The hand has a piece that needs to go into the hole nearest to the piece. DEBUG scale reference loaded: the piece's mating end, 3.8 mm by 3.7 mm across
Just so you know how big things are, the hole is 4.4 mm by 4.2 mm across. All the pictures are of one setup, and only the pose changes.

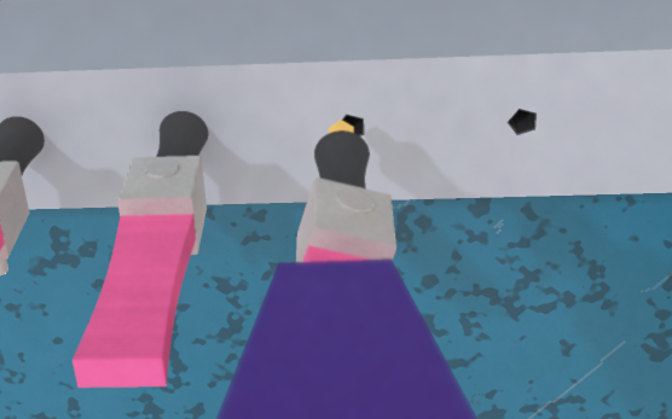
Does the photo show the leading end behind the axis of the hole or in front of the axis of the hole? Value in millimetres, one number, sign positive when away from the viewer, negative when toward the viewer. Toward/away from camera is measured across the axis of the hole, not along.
-4.2

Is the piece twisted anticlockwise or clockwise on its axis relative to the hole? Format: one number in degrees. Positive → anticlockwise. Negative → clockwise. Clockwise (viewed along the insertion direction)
-17

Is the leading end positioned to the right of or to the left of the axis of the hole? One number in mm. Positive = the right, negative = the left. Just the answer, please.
-1.7

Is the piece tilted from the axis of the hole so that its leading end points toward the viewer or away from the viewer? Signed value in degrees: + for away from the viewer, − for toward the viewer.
0
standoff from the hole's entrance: 9.0 mm

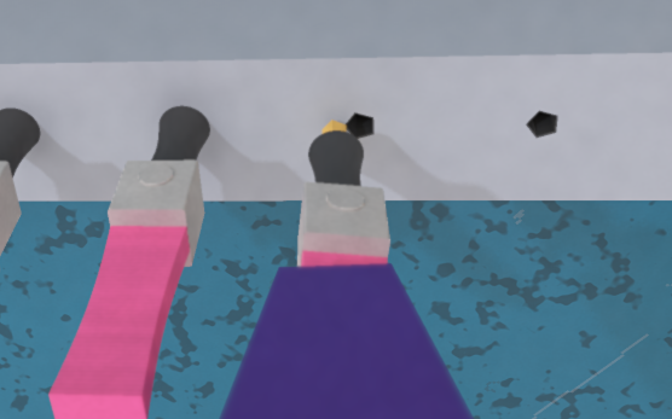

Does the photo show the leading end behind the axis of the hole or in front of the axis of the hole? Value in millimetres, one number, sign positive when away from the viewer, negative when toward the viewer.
0.0

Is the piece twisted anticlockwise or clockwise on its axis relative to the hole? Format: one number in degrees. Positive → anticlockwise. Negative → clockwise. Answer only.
-8

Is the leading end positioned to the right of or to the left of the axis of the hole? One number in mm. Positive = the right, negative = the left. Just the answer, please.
-4.0

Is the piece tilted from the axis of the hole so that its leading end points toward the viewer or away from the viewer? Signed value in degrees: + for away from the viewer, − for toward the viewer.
+4
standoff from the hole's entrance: 1.6 mm

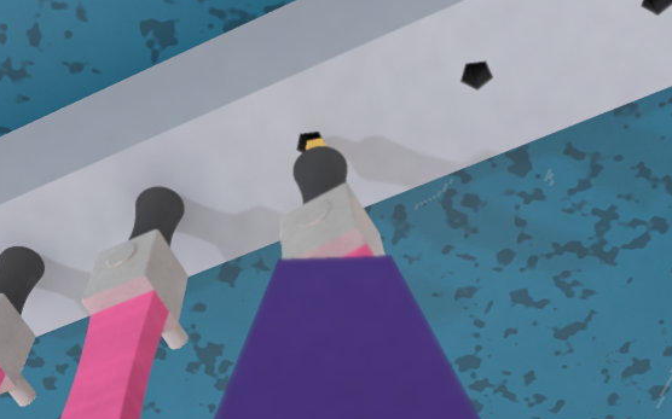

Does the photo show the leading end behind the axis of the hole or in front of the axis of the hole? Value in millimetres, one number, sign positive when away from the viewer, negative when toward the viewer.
-0.6

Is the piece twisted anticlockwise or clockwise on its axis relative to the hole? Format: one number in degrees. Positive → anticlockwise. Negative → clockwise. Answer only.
+4

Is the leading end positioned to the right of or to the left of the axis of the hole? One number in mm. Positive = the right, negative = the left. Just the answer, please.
+0.9

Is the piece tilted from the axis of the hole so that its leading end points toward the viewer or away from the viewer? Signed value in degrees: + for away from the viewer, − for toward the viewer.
+2
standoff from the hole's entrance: 2.5 mm
